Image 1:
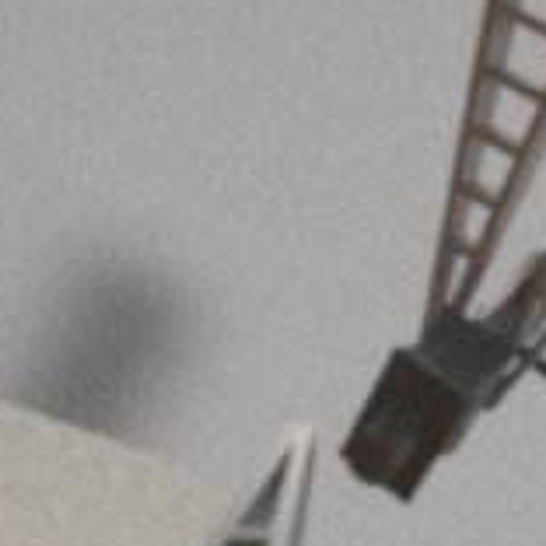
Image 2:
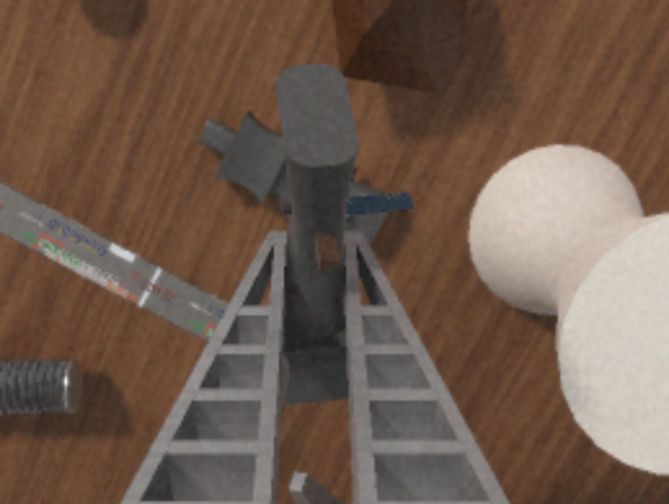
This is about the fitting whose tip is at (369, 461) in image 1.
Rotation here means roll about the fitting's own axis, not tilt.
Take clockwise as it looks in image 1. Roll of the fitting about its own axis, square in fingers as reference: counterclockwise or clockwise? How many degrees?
7 deg clockwise
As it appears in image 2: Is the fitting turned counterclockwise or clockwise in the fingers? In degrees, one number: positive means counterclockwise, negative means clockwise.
7
